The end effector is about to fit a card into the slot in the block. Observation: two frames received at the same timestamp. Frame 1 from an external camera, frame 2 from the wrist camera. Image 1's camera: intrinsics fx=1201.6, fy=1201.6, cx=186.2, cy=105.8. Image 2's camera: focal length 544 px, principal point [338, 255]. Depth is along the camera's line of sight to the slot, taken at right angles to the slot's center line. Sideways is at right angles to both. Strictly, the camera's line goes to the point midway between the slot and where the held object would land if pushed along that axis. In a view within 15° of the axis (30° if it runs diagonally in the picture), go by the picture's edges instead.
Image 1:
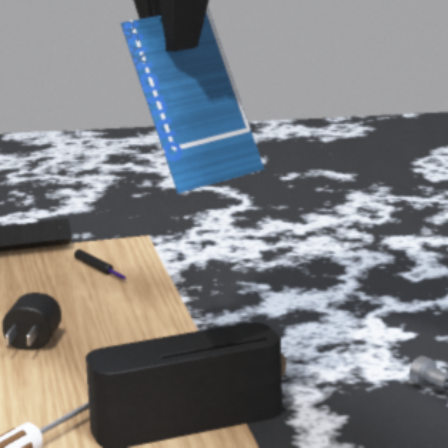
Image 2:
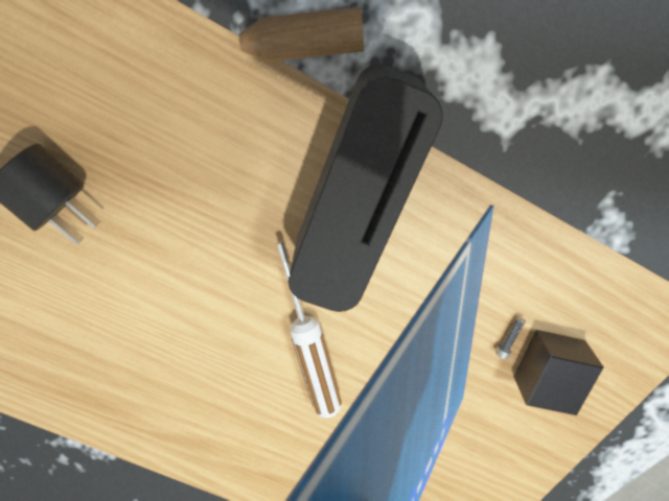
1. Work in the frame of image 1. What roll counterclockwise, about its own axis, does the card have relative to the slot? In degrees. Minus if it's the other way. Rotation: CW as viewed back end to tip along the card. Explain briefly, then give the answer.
Across its tip, its midline runs from [180, 193] to [261, 170]
Matched to the slot, that would run from [173, 196] to [270, 166]
So it's rolled about 19° counterclockwise
Answer: 19
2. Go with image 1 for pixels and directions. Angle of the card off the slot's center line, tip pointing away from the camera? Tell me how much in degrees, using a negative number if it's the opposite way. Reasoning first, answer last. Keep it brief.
If it were straight, the card would be seen about 74° from end-on
It's seen about 94° from end-on
Its back end leans 94 - 74 = 20° away from the camera, so its tip points toward the camera
Answer: -20
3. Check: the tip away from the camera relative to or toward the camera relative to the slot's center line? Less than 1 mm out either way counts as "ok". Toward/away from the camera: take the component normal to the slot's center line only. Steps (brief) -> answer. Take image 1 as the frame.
Image 1: tip at [222, 181], slot at [215, 347]
Image 2: tip at [475, 309], slot at [392, 181]
Let g be the gap along the axis, d the offset away from image 1's camera, and s the offset to the right in image 1
s ≈ 6.6 mm
In image 1 it looks 77.9 mm out along the axis: 0.92 g + 0.4 d = 77.9
In image 2 it looks 34.6 mm out along the axis: 0.32 g - 0.79 d - 0.53 s = 34.6
Solving: g = 89.8 mm, d = -11.8 mm
Answer: Toward
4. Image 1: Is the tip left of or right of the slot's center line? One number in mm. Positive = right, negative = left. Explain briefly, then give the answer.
Tip at [222, 181], slot at [215, 347]
Gap along the axis ≈ 90.1 mm
Pushed straight in, it lands at [228, 356]
Its miss has a component of 13.1 px right
Scale that way ≈ 2.0 px/mm
Offset = 13.1 / 2.0 = 6.6 mm
Answer: 6.6
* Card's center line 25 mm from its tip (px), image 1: [205, 132]
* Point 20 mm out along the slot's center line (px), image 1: [213, 310]
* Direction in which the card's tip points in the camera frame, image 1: [0.32, 0.94, -0.14]
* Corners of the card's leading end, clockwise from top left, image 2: [489, 210], [493, 210], [464, 393], [461, 392]
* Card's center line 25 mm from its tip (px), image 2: [446, 367]
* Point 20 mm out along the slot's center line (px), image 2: [396, 199]
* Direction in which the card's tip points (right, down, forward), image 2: [0.44, -0.39, 0.80]
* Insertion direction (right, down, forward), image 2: [0.01, -0.43, 0.90]
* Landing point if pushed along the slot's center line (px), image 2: [426, 188]
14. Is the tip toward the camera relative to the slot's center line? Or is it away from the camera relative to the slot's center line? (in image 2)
Away
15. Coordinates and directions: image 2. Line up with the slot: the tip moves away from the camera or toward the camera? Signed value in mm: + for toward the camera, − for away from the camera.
7.3
